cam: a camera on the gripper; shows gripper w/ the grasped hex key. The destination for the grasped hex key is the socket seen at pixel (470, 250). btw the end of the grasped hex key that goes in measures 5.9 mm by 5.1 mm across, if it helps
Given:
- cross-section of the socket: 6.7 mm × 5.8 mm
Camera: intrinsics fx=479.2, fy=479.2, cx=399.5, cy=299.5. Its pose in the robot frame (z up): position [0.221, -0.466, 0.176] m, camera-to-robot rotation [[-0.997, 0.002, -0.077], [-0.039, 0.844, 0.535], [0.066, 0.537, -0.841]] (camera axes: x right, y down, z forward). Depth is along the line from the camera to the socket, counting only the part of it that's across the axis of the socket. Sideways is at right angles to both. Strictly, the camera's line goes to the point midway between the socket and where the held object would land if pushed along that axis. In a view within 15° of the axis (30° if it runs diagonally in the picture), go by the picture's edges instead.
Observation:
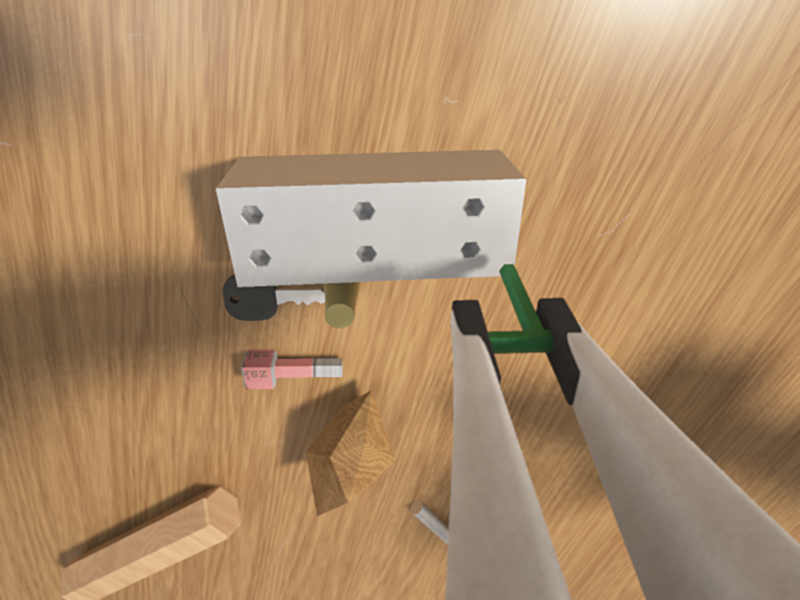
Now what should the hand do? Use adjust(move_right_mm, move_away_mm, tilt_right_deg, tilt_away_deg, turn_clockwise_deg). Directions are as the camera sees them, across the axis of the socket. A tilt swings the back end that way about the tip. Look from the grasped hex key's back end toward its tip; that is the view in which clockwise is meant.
adjust(-8.1, -6.7, 2, 1, 0)

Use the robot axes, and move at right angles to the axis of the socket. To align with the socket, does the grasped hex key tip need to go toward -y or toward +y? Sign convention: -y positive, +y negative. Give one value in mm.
2

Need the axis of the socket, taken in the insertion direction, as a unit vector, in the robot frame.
[0.00, 0.00, -1.00]

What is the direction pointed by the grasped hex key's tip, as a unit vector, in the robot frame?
[-0.05, 0.00, -1.00]

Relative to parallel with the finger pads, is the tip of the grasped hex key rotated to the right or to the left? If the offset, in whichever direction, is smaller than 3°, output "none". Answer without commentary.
none

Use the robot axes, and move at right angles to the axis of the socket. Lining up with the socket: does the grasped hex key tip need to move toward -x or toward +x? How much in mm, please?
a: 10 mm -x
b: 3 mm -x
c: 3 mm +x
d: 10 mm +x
d

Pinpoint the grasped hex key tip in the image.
[507, 270]

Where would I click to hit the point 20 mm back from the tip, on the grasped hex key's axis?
[522, 304]

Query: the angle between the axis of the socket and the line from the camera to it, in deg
29

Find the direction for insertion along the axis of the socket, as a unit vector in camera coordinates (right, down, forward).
[-0.07, -0.54, 0.84]

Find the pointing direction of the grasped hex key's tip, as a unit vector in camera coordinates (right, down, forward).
[-0.02, -0.54, 0.84]

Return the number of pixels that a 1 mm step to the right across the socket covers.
3.0

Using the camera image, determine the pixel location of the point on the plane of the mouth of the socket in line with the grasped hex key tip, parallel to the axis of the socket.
[499, 255]

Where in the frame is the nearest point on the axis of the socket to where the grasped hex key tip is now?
[476, 265]
